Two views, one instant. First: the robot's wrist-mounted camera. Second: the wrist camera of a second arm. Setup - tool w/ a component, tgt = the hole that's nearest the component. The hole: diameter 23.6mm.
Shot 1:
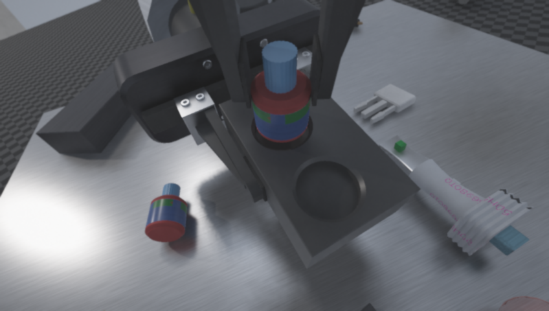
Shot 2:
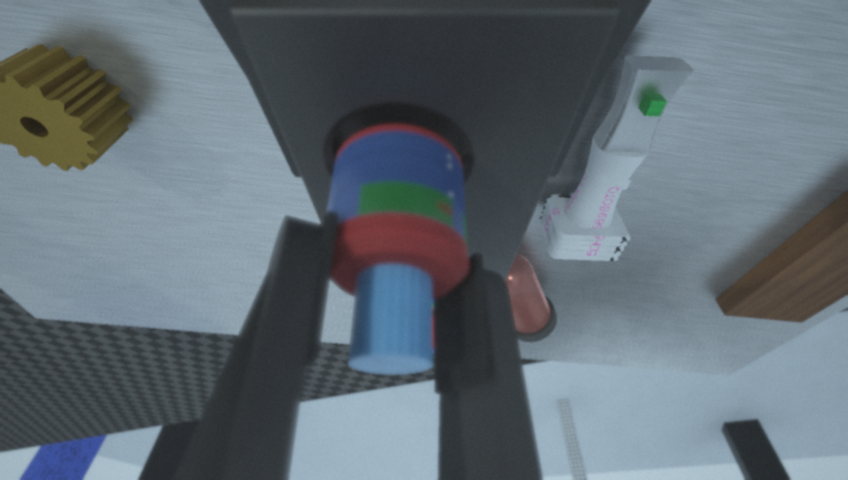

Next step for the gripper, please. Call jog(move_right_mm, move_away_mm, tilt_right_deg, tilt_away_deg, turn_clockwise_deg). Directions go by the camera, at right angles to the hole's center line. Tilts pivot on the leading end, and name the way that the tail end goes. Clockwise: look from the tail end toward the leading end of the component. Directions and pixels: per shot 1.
jog(0.0, -0.2, 0, 0, 0)
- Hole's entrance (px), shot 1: (282, 125)
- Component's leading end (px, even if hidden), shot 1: (281, 124)
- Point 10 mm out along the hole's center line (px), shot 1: (281, 108)
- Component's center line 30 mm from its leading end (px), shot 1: (280, 64)
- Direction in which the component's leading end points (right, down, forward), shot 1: [0.04, 0.53, 0.85]
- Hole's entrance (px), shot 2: (399, 163)
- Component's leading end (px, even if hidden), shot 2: (399, 164)
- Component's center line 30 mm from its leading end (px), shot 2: (392, 330)
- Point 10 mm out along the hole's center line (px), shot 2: (397, 209)
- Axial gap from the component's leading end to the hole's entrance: 0.3 mm
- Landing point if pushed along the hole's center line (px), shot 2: (399, 163)
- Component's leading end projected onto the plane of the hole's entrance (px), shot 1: (282, 124)
